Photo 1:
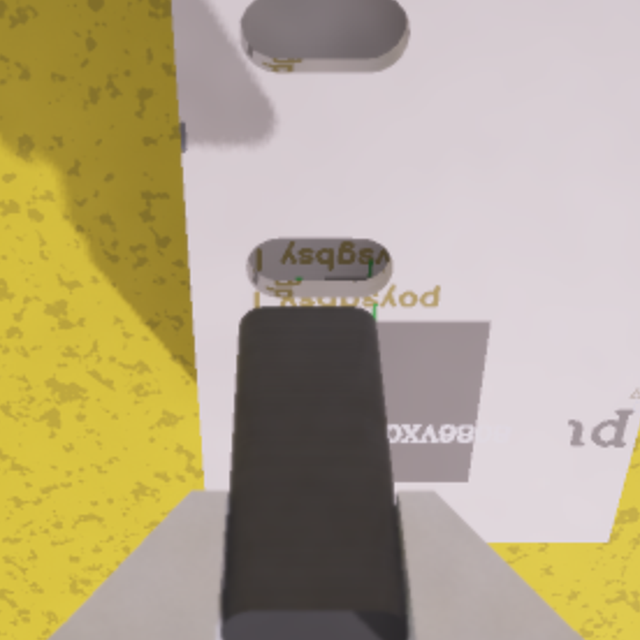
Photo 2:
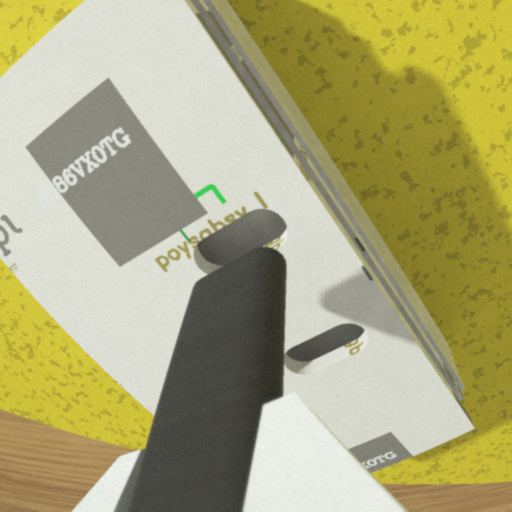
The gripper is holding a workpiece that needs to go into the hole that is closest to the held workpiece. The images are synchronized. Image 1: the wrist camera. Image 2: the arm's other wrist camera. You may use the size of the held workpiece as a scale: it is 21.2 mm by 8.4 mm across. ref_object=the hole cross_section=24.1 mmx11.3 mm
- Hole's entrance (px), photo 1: [319, 268]
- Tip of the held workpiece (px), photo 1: [307, 329]
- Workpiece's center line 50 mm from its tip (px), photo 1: [313, 569]
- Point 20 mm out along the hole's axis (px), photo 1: [321, 339]
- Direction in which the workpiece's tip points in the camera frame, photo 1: [0.00, -0.66, 0.75]
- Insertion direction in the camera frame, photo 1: [0.00, -0.66, 0.75]
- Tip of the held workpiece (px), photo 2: [238, 279]
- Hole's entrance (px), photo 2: [239, 244]
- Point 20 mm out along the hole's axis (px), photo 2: [229, 295]
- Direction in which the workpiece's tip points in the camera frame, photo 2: [-0.02, -0.37, 0.93]
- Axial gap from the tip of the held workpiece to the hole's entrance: 16.8 mm
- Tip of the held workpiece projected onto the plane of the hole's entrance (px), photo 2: [245, 238]
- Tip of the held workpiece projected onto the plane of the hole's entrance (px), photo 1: [307, 270]
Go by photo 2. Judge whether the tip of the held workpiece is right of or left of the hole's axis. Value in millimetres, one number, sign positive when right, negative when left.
1.2
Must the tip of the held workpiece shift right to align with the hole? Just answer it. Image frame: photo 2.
No
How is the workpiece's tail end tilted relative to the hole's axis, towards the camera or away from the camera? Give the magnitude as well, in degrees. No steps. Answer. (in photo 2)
0°
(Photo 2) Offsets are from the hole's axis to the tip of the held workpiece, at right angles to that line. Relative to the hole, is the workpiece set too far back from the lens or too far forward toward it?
Too far forward toward the lens, 1.8 mm.
